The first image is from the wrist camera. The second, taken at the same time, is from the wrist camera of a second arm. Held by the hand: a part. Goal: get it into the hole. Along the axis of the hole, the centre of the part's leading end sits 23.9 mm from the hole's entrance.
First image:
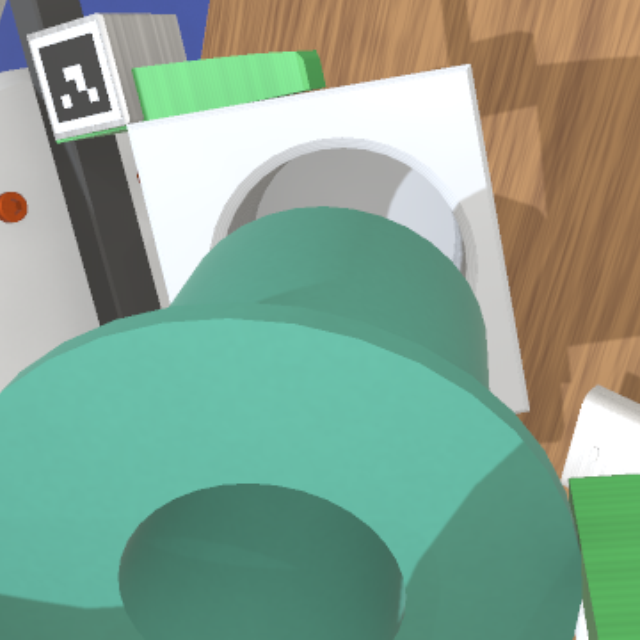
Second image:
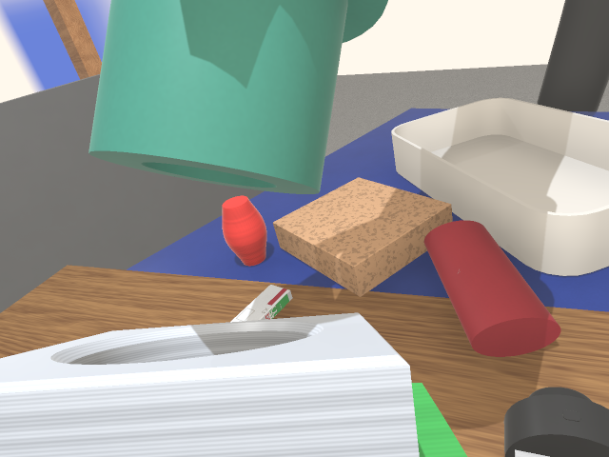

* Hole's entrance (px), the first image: x=345, y=271
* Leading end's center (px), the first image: x=333, y=348
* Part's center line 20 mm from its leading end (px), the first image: x=295, y=479
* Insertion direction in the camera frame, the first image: [-0.08, -0.15, 0.99]
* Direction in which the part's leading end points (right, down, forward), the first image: [0.00, -0.39, 0.92]
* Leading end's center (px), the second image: x=211, y=176
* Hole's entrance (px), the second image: x=198, y=337
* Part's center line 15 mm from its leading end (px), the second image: x=225, y=79
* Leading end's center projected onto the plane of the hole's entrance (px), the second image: x=219, y=335
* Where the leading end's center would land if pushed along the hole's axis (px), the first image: x=347, y=293

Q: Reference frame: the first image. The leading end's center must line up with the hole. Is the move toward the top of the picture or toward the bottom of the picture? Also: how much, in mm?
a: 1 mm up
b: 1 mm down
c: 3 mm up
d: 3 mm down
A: c

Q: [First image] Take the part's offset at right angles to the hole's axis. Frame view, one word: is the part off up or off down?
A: down

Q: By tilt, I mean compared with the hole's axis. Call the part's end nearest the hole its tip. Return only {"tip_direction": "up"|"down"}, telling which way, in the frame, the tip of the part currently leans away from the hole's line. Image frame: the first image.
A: {"tip_direction": "up"}

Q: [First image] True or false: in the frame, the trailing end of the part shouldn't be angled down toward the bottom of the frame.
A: True
